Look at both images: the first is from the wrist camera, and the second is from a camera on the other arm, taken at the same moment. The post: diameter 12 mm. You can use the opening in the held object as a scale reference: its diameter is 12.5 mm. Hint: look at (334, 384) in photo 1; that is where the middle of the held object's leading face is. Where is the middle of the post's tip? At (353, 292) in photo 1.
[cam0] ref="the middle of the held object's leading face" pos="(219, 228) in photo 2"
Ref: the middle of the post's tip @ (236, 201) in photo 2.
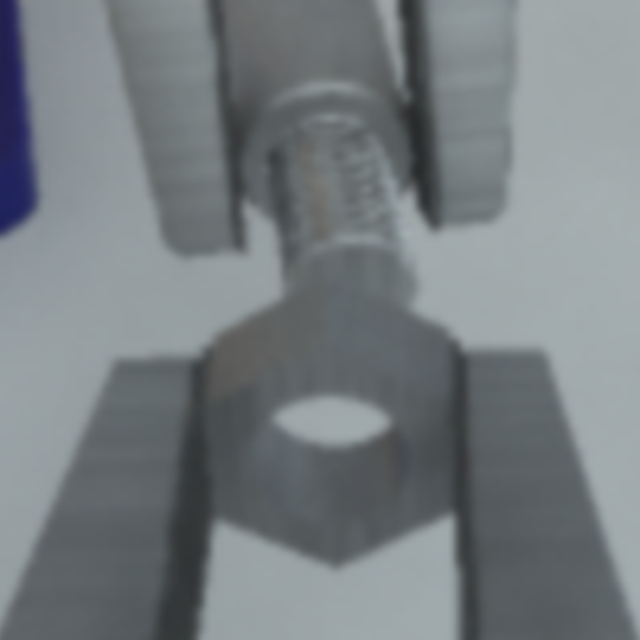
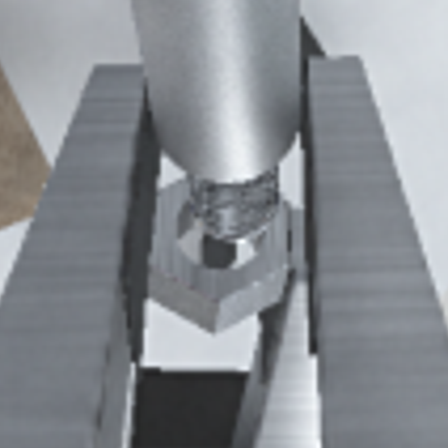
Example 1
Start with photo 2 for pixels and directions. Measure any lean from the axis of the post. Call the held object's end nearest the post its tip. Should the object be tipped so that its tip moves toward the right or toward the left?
Its tip should move toward the left.
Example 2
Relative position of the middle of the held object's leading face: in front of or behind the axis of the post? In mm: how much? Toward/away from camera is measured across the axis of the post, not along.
1.7 mm behind
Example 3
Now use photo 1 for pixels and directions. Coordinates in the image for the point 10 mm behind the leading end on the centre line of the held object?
(331, 460)
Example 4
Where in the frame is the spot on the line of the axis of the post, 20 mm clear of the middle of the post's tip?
(382, 439)
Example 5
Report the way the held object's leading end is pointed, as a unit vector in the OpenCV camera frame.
[-0.02, -0.51, 0.86]
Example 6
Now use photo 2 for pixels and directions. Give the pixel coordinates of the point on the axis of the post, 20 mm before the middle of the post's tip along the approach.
(242, 265)
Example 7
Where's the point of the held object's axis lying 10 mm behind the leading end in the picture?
(214, 262)
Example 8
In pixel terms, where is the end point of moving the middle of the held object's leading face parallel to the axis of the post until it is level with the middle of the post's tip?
(215, 192)
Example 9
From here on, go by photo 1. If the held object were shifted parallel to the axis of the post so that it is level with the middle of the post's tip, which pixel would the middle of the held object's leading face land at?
(321, 309)
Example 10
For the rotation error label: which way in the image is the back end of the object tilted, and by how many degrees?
Left, 7°
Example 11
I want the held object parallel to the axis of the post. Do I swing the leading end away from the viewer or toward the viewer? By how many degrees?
3° toward
